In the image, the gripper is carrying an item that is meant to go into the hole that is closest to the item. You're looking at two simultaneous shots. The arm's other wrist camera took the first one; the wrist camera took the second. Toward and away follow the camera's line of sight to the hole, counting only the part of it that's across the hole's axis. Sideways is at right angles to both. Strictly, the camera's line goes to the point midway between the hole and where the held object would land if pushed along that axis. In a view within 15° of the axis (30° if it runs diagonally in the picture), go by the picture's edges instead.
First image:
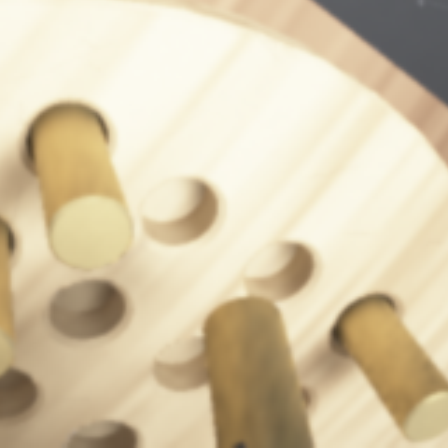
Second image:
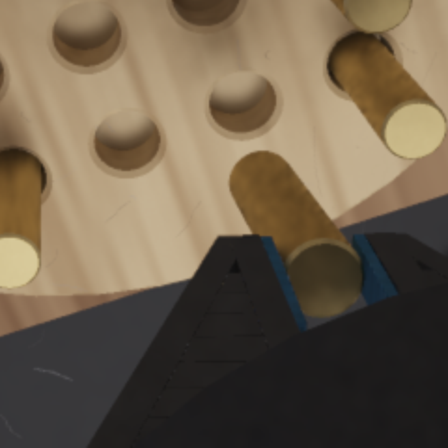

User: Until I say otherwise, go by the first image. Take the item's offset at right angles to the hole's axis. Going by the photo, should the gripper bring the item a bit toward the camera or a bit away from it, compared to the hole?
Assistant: A bit toward the camera, 1.9 mm.
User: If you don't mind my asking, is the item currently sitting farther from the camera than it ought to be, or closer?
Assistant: farther
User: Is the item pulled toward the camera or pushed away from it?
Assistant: pushed
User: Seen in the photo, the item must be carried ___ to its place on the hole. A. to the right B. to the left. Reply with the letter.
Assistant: B
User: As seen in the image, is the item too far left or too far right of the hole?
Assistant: Too far right
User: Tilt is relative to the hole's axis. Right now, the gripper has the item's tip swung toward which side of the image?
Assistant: Right
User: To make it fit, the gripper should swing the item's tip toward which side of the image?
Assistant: Left
